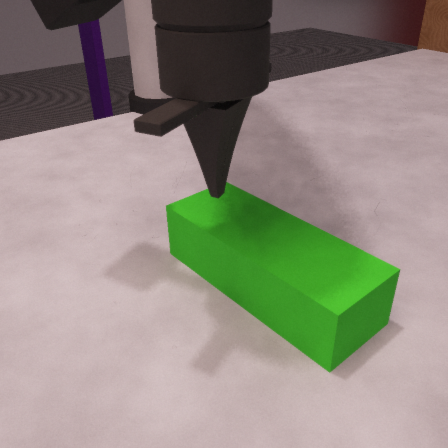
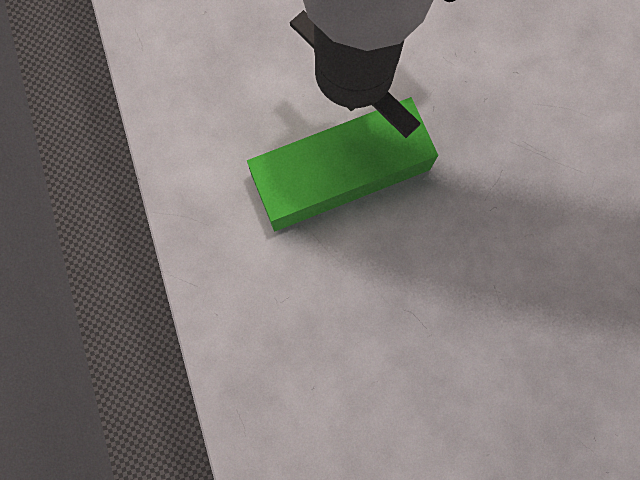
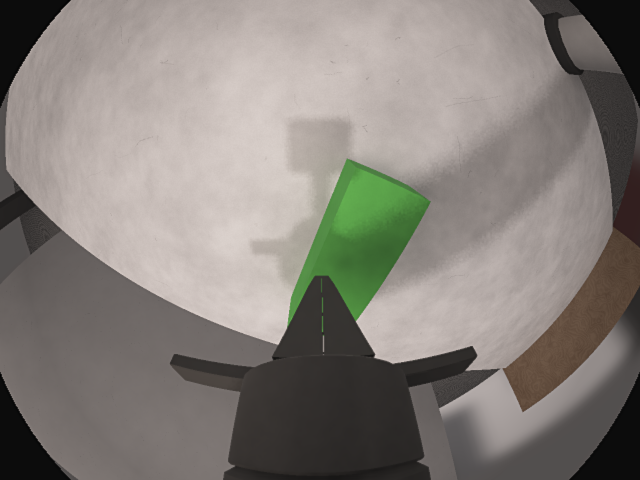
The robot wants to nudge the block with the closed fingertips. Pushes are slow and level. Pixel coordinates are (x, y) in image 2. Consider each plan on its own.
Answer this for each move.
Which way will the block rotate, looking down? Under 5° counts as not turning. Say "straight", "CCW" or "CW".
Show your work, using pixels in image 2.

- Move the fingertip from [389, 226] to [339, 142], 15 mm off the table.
Center of mass: [341, 165]
Looking along the push, its line passes 10 mm right of the center of mass.
Pushing on the right turns it counterclockwise.
Answer: CCW

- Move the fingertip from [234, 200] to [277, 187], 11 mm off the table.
Center of mass: [341, 165]
The line of the push goes through the center of mass.
That leaves almost no lever to turn it.
Answer: straight

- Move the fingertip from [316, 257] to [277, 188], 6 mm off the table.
Center of mass: [341, 165]
Looking along the push, its line passes 57 mm left of the center of mass.
Pushing on the left turns it clockwise.
Answer: CW
